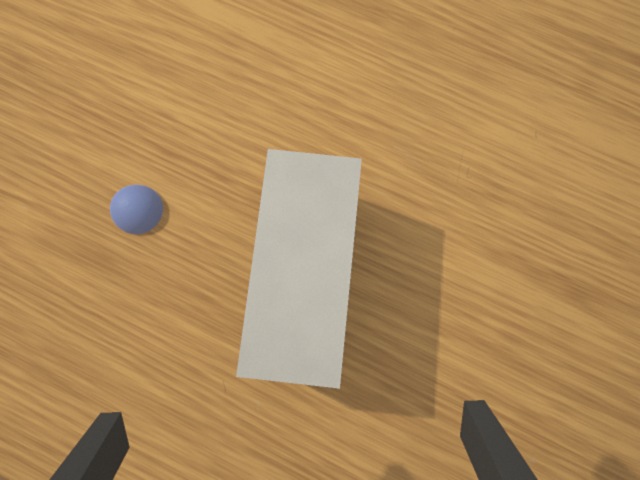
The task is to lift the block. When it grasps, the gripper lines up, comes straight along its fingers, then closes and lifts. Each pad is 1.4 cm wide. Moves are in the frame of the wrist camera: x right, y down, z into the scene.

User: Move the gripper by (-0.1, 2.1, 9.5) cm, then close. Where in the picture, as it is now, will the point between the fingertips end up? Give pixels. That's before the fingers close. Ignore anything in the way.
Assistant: (304, 381)

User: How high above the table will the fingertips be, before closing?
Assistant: 1.2 cm

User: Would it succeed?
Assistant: No.

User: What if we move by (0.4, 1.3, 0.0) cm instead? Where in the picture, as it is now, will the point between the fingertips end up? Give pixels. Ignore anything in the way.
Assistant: (306, 468)

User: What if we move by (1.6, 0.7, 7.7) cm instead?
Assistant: (337, 365)
